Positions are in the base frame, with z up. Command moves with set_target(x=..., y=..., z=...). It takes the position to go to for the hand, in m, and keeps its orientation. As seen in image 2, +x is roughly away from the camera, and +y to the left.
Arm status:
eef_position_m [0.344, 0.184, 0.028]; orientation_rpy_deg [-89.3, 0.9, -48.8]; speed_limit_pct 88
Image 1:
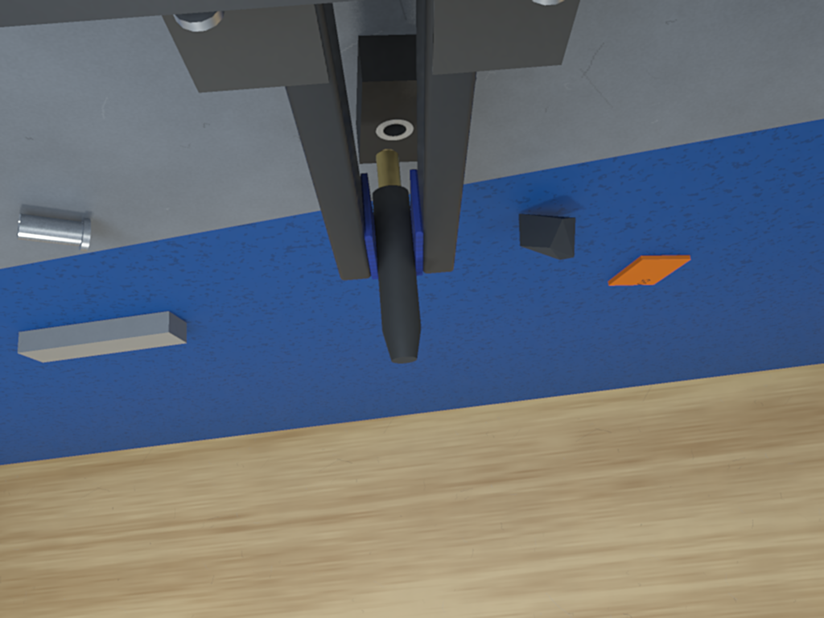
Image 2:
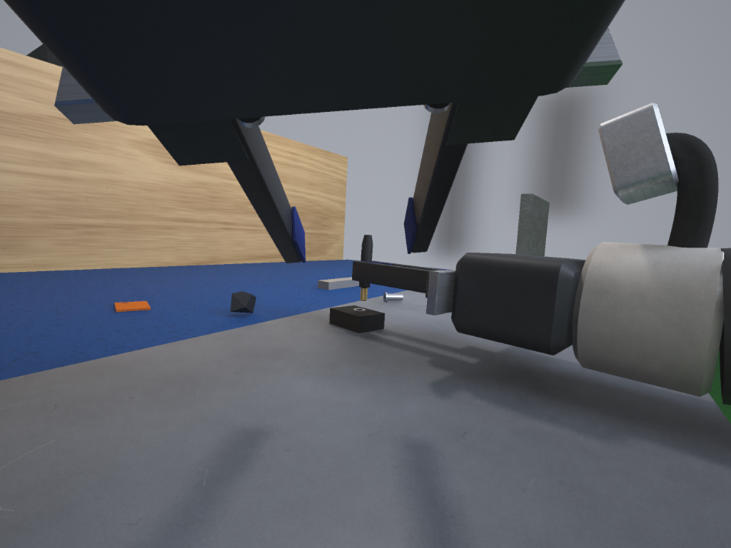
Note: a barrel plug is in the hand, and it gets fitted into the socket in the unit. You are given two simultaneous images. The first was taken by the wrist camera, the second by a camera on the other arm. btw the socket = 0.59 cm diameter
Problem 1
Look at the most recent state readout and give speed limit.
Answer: 88%
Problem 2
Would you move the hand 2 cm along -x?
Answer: set_target(x=0.324, y=0.184, z=0.028)
